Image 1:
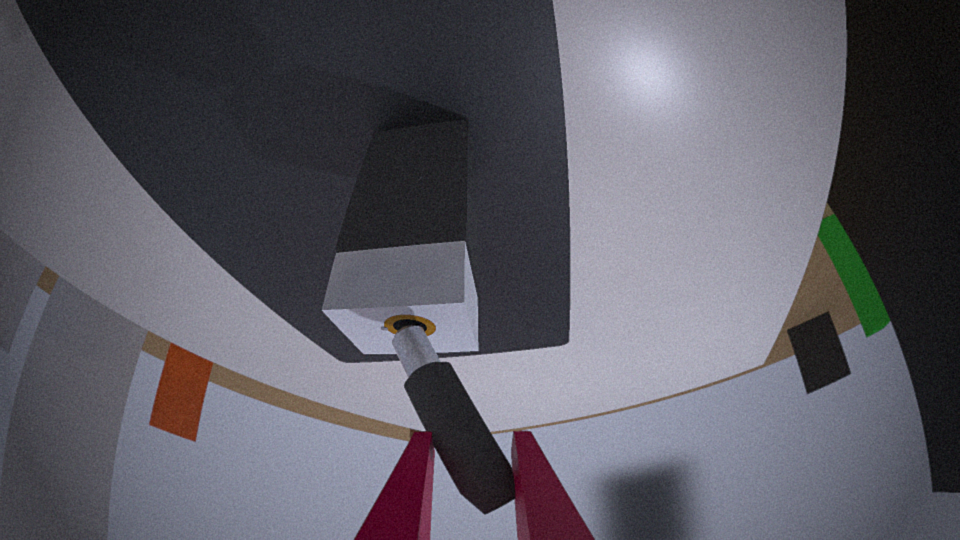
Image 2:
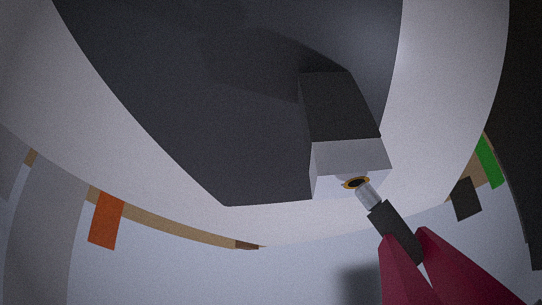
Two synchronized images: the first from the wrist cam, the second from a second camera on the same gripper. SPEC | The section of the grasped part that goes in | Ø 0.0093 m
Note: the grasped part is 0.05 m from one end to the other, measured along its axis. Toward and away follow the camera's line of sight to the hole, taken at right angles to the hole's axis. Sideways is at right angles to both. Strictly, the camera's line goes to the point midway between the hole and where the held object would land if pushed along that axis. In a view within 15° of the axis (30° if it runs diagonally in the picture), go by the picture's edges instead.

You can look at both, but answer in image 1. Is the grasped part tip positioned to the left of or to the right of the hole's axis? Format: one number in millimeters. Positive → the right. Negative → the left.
-1.0
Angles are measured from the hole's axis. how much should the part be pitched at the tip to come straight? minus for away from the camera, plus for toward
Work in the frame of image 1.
+7.6°
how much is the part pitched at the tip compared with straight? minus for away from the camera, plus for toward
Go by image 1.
-7.6°
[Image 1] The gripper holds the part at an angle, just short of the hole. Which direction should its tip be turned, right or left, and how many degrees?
Right, 27.5 degrees
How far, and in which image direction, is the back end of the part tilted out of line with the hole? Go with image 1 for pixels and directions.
27.5° to the right
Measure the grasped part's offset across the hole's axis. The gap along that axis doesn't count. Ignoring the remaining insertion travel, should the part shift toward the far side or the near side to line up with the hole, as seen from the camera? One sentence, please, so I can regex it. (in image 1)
It should shift toward the far side.
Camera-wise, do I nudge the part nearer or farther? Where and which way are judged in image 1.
farther
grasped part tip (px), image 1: (405, 332)
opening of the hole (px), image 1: (409, 326)
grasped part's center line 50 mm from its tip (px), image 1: (500, 504)
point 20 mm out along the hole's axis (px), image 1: (404, 395)
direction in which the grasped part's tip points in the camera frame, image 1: [-0.49, -0.70, 0.52]
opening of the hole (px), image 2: (356, 183)
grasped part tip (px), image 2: (359, 186)
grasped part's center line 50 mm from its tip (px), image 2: (416, 262)
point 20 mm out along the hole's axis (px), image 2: (364, 219)
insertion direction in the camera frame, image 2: [-0.01, -0.82, 0.58]
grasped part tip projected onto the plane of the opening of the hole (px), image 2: (358, 180)
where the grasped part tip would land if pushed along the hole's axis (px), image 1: (406, 321)
